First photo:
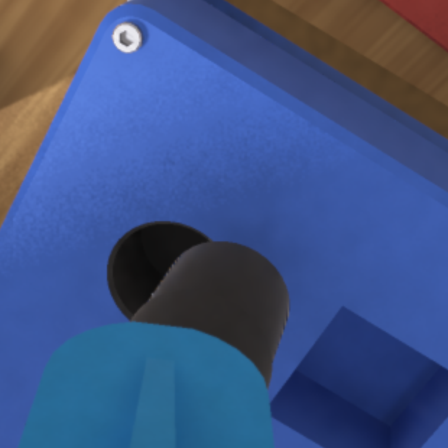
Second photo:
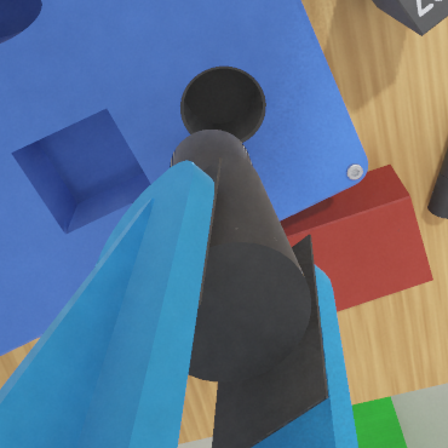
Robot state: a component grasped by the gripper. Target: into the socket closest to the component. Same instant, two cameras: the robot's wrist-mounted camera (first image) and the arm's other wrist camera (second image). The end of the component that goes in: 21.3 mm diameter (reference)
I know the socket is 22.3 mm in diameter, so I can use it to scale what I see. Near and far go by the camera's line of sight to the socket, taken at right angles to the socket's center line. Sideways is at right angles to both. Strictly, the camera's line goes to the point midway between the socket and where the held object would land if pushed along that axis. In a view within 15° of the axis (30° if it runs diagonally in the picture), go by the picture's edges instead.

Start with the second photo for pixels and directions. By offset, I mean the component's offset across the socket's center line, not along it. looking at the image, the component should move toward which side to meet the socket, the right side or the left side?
the right side
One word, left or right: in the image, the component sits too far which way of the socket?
left
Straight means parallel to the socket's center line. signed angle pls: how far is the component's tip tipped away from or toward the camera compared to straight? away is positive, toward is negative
+2°
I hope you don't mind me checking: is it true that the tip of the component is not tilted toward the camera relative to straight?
Yes
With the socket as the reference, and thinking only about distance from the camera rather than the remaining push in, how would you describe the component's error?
Further from the camera than the target
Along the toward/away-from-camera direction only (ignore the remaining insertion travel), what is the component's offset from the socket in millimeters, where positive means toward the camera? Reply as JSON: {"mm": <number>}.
{"mm": -12.1}
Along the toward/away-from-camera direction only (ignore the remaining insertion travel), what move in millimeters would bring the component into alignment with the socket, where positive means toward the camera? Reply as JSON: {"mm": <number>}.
{"mm": 12.1}
